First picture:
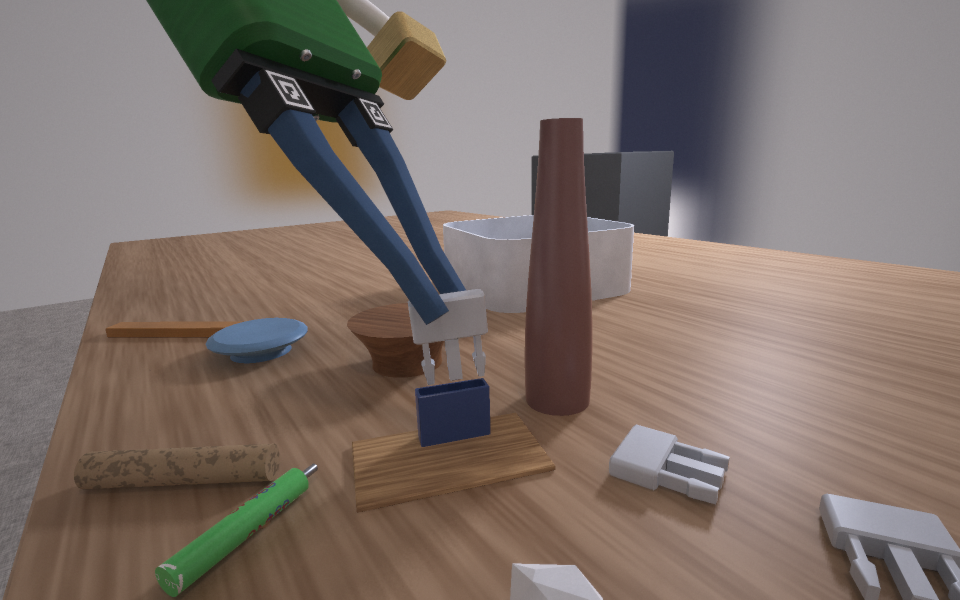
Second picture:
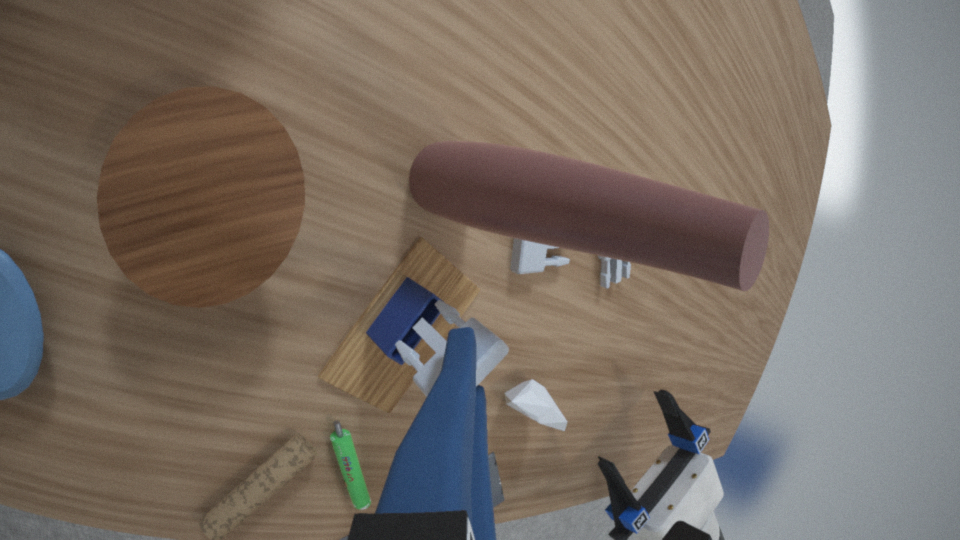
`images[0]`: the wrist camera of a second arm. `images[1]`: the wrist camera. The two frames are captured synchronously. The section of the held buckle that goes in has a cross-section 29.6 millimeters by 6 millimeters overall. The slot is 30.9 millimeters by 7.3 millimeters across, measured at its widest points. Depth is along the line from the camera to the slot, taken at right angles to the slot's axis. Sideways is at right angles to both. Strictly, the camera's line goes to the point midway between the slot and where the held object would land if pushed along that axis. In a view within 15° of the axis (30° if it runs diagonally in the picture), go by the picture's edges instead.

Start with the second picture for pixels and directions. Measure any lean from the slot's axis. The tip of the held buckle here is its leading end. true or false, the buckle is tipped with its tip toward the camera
true

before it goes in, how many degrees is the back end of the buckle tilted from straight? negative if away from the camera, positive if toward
-4°

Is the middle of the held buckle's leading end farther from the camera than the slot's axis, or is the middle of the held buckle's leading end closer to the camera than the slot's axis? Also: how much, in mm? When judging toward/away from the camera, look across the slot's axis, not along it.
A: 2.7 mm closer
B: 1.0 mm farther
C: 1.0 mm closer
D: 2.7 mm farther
A

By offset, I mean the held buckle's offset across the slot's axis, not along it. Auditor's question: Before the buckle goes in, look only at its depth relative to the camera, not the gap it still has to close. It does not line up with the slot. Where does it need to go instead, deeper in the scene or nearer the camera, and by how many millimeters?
Deeper in the scene, 2.7 mm

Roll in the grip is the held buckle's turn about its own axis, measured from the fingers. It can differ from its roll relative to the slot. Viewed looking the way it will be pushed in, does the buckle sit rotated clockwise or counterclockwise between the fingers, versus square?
counterclockwise

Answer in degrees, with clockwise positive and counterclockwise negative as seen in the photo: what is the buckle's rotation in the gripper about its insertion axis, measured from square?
-30°

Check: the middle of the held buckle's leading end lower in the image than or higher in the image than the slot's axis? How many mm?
Higher, 2.4 mm

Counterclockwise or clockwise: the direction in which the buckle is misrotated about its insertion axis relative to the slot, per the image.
clockwise

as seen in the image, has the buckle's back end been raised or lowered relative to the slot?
it's been lowered.

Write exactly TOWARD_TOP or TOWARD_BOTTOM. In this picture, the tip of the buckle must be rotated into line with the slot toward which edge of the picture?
TOWARD_BOTTOM
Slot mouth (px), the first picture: (452, 387)
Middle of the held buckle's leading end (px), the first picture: (455, 377)
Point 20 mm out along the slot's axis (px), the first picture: (449, 346)
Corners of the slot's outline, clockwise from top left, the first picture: (417, 388), (481, 378), (486, 385), (420, 395)
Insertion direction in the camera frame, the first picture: [0.03, 0.96, 0.28]
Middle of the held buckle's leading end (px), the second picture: (420, 325)
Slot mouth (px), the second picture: (417, 330)
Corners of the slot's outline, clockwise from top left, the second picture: (433, 297), (443, 305), (402, 362), (390, 355)
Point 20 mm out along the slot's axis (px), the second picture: (440, 349)
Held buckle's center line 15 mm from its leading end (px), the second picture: (438, 343)
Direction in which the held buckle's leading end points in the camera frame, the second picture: [-0.56, -0.37, 0.74]
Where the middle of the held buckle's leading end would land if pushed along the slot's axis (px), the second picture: (417, 322)
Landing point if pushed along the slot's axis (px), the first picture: (456, 384)

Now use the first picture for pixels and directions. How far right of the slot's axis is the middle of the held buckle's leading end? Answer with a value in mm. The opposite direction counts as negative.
2.0

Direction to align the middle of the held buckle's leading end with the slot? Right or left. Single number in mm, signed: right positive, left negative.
-2.0
